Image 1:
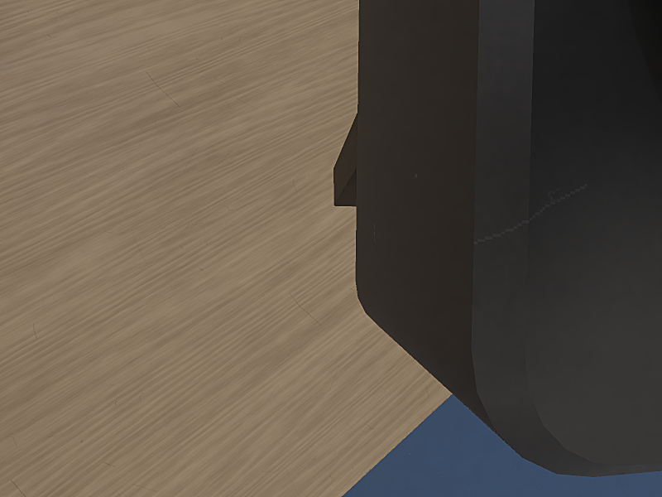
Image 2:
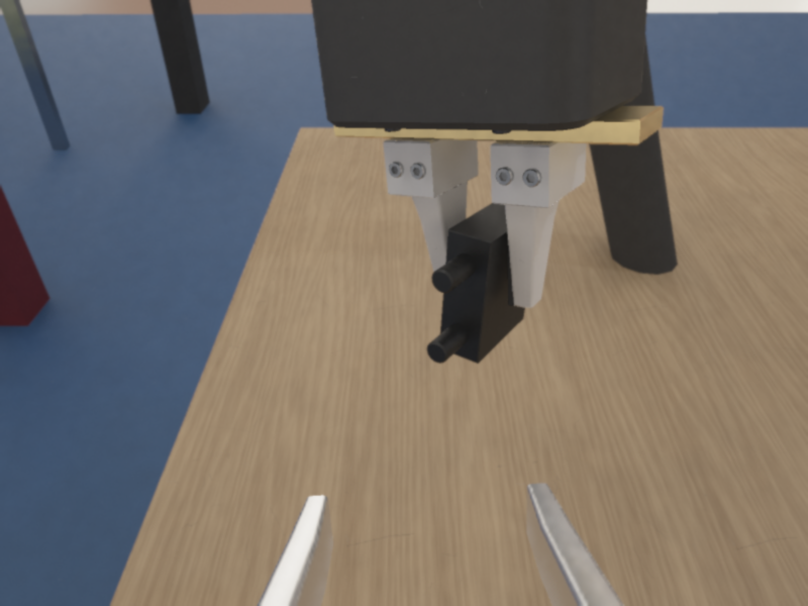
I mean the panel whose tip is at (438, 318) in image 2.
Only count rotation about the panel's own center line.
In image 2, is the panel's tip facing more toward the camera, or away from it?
toward
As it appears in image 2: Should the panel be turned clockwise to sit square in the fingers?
no
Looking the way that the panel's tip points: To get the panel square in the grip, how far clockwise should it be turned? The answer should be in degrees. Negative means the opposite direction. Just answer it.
+9
